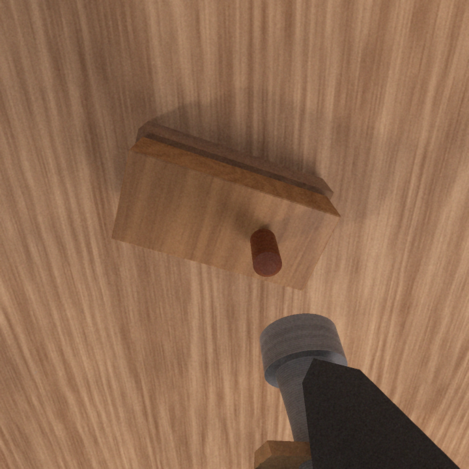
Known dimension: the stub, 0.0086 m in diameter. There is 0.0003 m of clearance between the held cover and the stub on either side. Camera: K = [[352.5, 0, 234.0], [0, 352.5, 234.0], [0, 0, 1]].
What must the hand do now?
Tilt the held cover's rear end 16 degrees toward the viewer, pivoting on its leading end. Move the held cover 4 mm to the left and 5 mm toward the viewer. Then slide it straight on.
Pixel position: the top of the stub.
(268, 268)
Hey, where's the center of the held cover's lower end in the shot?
(297, 335)
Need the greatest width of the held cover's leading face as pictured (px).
77 px
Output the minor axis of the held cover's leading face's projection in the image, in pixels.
40 px
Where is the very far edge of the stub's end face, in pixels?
(269, 274)
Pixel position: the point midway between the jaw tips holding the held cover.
(307, 417)
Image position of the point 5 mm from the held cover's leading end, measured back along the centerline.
(301, 354)
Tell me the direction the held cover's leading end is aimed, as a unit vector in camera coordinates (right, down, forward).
[-0.07, -0.67, 0.74]
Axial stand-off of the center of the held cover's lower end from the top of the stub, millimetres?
23 mm
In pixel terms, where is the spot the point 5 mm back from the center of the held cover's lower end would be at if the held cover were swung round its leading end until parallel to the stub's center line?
(301, 351)
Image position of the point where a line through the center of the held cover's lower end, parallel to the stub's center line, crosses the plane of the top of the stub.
(283, 279)
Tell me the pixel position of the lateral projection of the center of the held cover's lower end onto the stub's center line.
(278, 322)
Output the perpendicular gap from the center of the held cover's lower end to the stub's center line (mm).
6 mm
